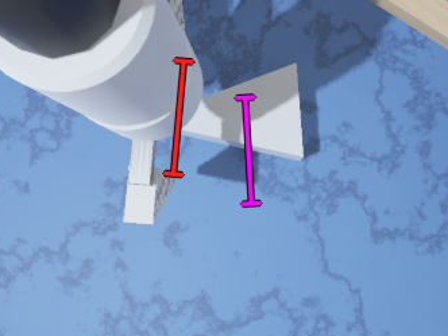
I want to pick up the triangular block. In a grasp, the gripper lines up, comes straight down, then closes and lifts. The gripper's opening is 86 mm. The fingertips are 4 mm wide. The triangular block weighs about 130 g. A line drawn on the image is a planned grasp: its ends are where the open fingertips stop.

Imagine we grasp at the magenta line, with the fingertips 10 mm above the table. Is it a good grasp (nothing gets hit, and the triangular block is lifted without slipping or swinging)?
No
